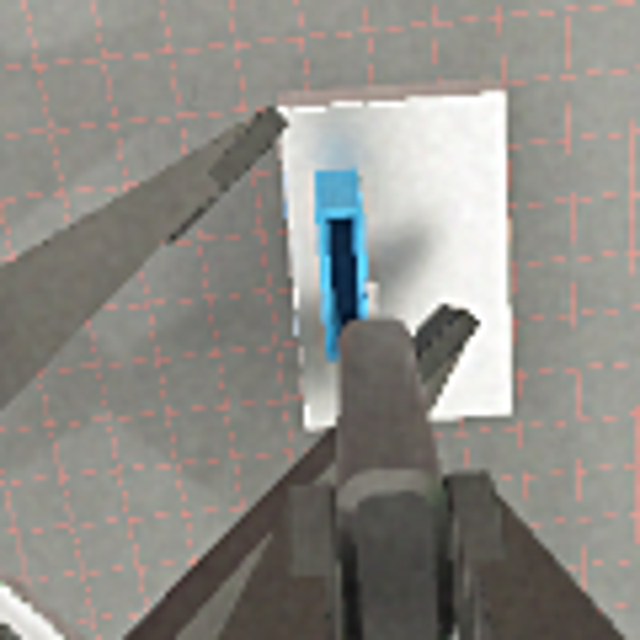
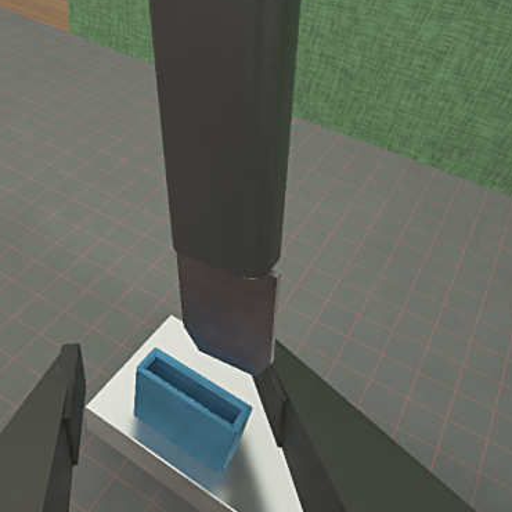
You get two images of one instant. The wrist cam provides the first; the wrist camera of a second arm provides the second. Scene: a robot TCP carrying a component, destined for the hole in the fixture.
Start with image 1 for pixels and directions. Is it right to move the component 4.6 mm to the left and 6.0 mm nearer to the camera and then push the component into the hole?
Not yet. Tilt the component's tail end 11 deg further from the camera, pivoting on its tip. Then make that move, and guide it straight in.
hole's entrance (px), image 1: (344, 286)
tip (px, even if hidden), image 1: (373, 333)
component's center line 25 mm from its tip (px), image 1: (376, 363)
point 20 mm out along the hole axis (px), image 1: (348, 323)
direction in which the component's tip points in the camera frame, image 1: [-0.02, -0.25, 0.97]
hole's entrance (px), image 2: (193, 387)
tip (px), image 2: (226, 362)
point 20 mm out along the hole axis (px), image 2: (202, 345)
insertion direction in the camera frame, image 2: [-0.07, 0.66, 0.75]
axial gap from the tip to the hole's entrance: 12.1 mm
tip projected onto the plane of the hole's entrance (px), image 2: (219, 386)
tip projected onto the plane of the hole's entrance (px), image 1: (370, 310)
